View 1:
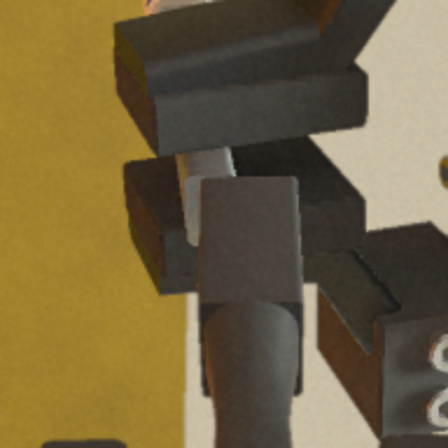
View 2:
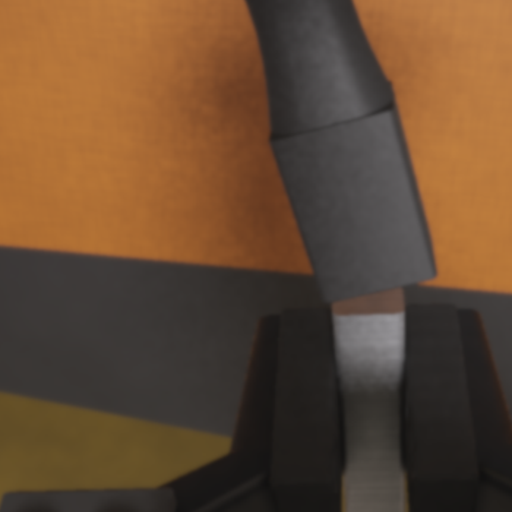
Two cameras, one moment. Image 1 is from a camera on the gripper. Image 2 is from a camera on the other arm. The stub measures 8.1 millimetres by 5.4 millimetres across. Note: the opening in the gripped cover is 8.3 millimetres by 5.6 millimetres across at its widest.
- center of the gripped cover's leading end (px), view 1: (249, 223)
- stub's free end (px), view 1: (211, 210)
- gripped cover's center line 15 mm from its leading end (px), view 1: (251, 325)
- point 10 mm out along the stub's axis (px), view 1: (220, 253)
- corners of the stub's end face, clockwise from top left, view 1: (184, 176), (236, 172), (238, 242), (188, 246)
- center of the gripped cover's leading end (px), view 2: (379, 270)
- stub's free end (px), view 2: (368, 300)
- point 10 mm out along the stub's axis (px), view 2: (365, 225)
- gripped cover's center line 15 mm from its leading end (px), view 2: (341, 142)
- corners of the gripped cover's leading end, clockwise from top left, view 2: (326, 261), (432, 236), (439, 280), (322, 306)
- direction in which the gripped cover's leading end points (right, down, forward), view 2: [0.27, 0.85, 0.44]
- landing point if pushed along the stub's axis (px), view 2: (380, 318)
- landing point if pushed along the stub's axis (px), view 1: (243, 196)
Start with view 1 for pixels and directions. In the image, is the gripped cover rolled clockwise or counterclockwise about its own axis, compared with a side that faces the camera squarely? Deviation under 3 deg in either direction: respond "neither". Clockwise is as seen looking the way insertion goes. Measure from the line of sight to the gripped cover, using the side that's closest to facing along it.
neither
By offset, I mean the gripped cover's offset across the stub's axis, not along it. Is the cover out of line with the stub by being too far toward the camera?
Yes
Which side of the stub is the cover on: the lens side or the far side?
the lens side
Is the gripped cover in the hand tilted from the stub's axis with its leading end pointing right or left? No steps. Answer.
right
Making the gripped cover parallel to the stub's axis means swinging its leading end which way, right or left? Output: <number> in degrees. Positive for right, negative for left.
-7.5
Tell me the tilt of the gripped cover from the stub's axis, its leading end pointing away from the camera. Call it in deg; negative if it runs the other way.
-12.2
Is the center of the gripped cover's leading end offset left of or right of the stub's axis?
right
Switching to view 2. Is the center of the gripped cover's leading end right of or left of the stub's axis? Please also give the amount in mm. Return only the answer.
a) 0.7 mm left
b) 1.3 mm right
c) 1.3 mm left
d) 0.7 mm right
b
